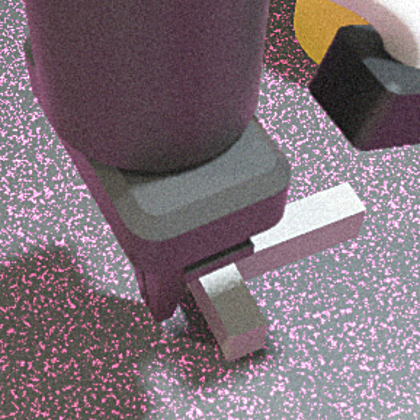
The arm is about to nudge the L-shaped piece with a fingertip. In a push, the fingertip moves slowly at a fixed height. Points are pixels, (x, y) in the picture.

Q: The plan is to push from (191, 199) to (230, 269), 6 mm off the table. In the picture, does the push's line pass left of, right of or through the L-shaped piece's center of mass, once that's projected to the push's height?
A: Left of it

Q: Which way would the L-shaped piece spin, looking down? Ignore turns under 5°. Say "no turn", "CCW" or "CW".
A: CCW
